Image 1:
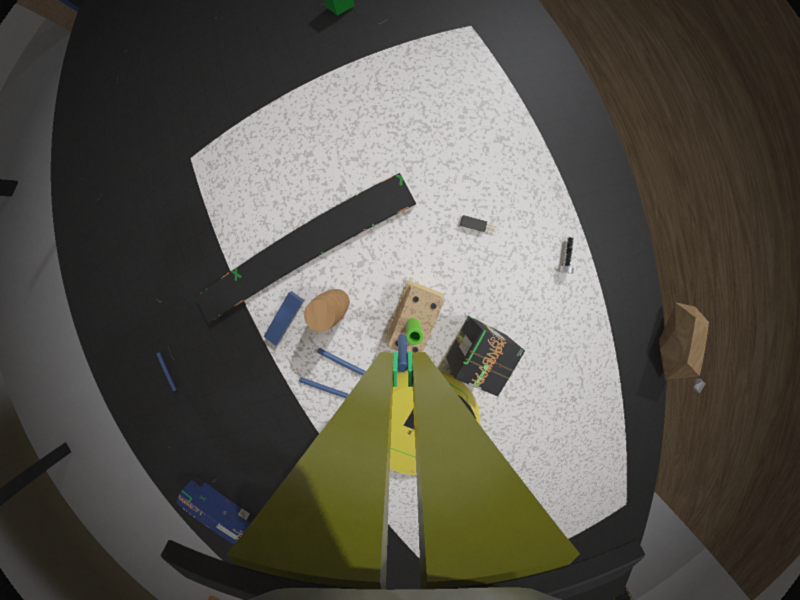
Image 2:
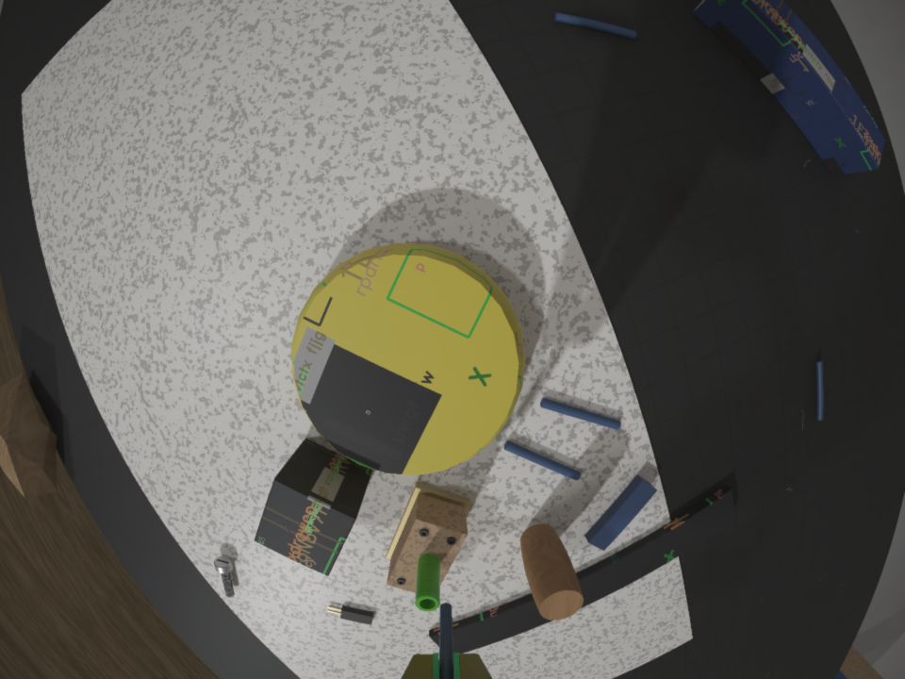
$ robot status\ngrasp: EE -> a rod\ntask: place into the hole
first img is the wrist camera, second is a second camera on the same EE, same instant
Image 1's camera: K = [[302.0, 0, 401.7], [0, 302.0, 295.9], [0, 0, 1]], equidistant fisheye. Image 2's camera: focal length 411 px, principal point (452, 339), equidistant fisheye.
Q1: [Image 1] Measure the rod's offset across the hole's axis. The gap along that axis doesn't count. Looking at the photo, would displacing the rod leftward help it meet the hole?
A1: No
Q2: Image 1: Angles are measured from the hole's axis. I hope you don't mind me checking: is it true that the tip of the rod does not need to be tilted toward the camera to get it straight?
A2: Yes
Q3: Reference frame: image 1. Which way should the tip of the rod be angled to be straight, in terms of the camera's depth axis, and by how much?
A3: Away from the camera, 2°
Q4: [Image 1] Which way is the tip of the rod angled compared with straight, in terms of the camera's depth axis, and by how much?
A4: Toward the camera, 2°
